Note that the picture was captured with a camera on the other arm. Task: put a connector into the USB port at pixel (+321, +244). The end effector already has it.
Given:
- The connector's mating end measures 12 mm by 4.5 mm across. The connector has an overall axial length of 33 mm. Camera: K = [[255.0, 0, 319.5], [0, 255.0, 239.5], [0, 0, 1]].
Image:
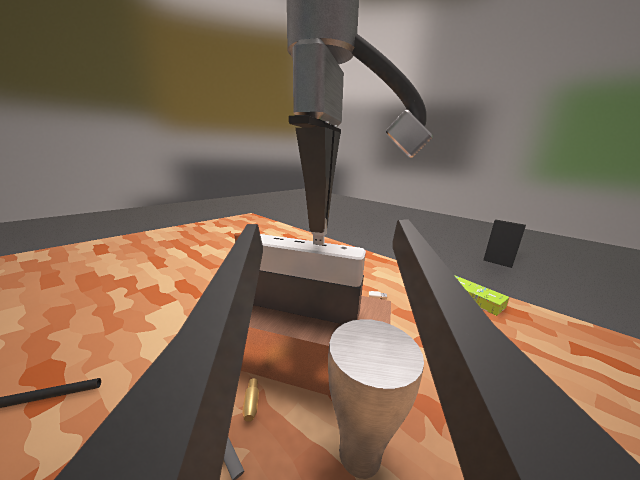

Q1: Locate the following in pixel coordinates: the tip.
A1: (318, 244)
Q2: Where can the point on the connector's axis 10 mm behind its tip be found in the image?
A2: (318, 235)
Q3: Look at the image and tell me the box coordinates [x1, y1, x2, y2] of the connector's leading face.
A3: [313, 243, 324, 245]
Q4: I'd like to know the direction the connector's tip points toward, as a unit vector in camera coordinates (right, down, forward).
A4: [-0.01, 0.95, 0.32]
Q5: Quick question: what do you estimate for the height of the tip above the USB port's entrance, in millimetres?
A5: 4.5 mm
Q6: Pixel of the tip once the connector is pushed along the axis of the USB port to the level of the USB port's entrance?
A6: (318, 248)
